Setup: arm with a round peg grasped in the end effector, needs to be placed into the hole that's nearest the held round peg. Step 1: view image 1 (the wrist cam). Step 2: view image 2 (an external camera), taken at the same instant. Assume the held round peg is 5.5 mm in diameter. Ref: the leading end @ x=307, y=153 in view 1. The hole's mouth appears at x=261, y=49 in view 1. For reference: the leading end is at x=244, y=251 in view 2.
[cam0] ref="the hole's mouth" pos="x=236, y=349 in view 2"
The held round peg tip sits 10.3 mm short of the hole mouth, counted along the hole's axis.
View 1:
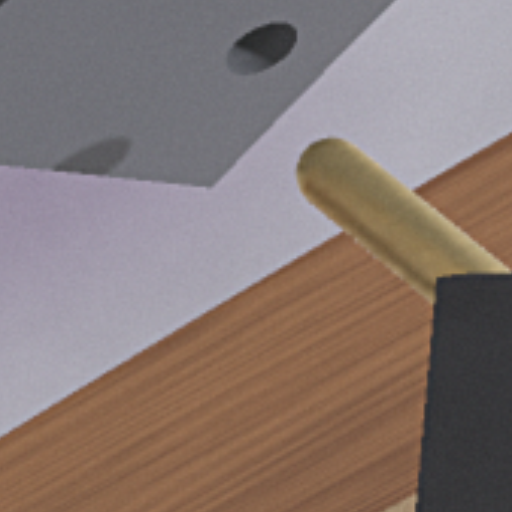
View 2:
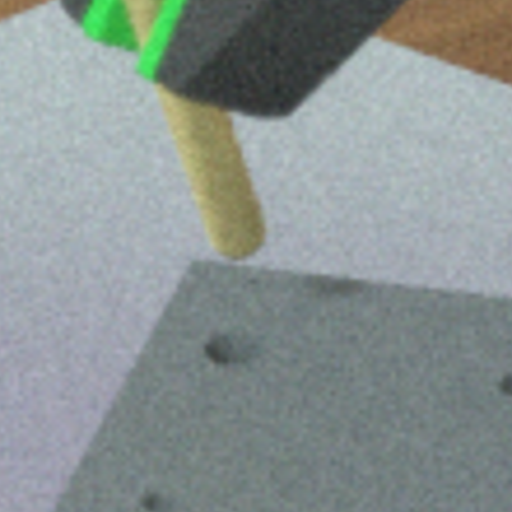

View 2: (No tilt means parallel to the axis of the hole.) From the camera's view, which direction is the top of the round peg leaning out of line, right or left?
Left
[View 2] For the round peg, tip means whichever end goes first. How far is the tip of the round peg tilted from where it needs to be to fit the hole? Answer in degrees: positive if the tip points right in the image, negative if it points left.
+15°
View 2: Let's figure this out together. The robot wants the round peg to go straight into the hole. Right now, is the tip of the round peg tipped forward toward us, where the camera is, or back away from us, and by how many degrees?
Back away from us, 13 degrees.
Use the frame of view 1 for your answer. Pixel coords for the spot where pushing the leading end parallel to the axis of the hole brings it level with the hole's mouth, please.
x=251, y=52
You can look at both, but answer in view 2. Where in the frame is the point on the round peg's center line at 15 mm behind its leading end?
x=201, y=128
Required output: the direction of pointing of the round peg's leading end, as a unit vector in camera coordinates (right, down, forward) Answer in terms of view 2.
[0.21, 0.66, 0.72]
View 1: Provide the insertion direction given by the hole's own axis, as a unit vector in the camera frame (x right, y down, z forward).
[-0.47, -0.82, 0.33]
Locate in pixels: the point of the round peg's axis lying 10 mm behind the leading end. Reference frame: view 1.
x=402, y=230
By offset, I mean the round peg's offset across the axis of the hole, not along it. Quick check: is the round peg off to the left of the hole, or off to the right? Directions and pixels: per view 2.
It's off to the right.
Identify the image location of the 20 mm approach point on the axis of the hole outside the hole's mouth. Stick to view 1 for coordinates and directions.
x=374, y=249
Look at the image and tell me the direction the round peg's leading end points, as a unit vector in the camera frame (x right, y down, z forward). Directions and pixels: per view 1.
[-0.74, -0.61, 0.28]
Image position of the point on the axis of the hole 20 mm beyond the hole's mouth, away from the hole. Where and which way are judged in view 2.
x=235, y=159
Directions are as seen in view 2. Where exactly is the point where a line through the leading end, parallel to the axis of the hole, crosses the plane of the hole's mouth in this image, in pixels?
x=244, y=347
